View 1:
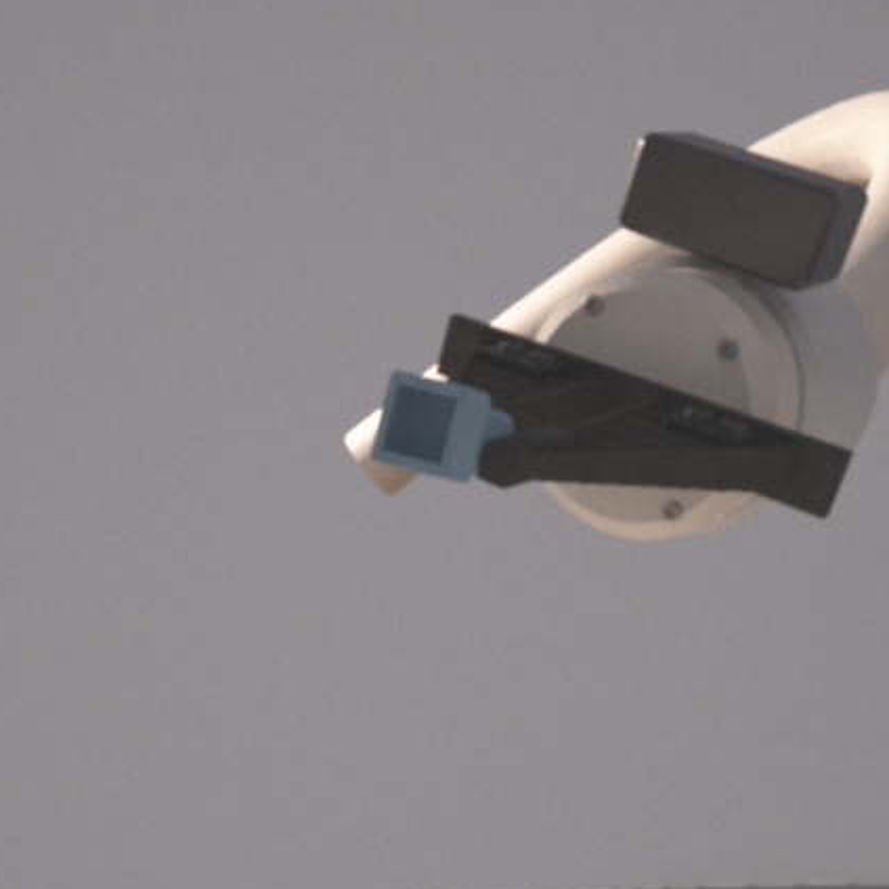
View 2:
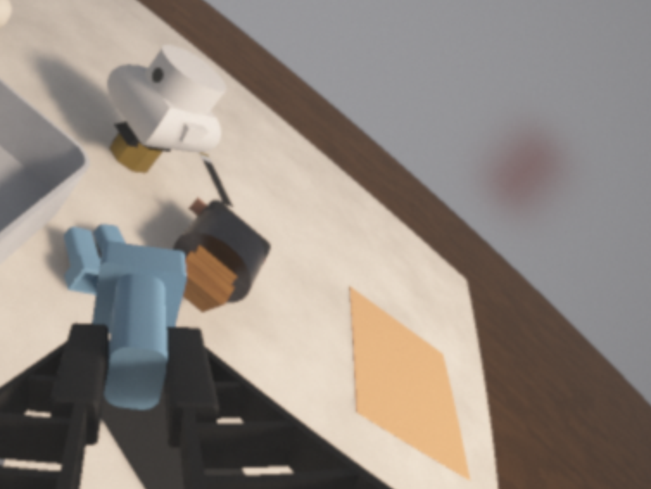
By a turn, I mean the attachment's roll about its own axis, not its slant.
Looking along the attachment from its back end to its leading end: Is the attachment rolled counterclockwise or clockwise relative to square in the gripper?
clockwise
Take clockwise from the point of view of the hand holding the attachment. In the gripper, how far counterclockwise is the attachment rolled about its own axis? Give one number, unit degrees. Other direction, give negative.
-7
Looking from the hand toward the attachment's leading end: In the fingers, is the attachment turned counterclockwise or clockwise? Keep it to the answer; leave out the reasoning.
clockwise
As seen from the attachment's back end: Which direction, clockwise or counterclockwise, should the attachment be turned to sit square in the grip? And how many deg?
counterclockwise, 7°
